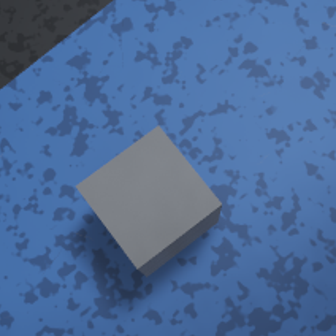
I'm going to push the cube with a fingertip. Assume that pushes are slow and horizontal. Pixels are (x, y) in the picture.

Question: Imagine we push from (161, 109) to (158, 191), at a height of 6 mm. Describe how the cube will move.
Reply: It slides, and turns clockwise by about 10° (seen from above).
